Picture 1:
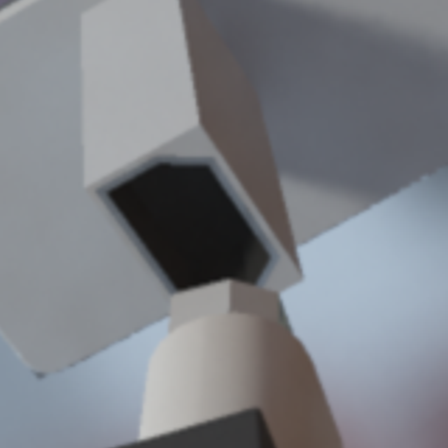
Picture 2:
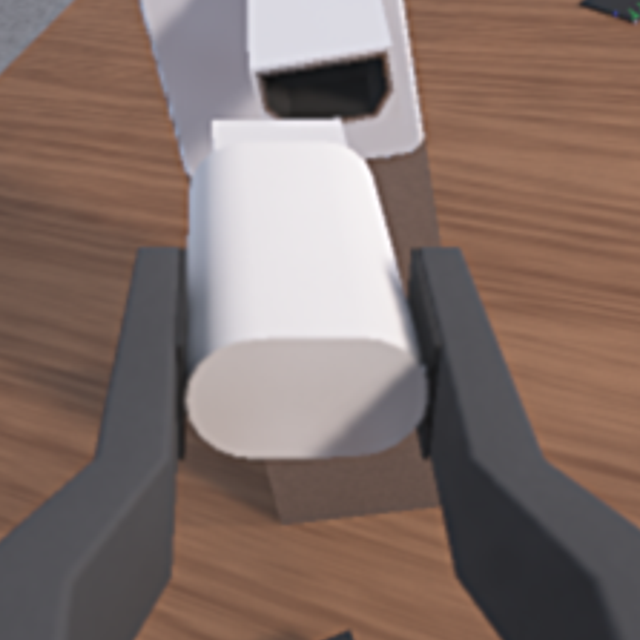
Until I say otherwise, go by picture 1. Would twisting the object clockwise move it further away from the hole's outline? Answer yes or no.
Yes

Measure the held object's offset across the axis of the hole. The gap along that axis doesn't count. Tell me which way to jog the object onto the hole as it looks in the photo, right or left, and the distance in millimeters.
Left, 3.5 millimeters

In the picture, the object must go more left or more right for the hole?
More left

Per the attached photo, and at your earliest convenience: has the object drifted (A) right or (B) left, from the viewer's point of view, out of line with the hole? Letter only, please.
A

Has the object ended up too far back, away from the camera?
Yes

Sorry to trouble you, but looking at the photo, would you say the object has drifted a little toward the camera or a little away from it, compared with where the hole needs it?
away

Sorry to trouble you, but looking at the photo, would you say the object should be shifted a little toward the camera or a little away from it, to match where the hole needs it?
toward

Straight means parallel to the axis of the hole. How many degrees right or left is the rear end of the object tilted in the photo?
7° left.
